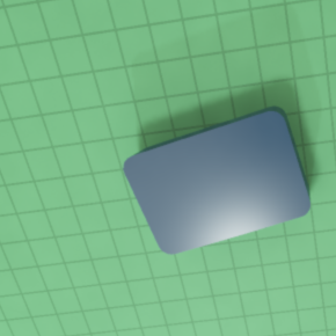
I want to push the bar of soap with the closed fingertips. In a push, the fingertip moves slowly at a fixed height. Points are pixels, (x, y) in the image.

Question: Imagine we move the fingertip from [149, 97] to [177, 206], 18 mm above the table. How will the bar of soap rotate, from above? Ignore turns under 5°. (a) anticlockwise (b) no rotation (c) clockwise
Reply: a
